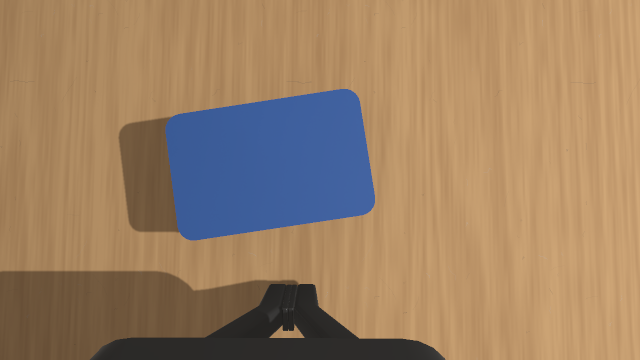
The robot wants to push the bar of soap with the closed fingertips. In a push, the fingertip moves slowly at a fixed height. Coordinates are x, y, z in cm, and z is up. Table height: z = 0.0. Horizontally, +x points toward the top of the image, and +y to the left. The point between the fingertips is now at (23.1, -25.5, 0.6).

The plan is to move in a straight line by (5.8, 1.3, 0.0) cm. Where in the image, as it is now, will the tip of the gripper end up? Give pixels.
(268, 181)

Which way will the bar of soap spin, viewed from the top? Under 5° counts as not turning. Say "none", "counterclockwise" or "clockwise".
clockwise
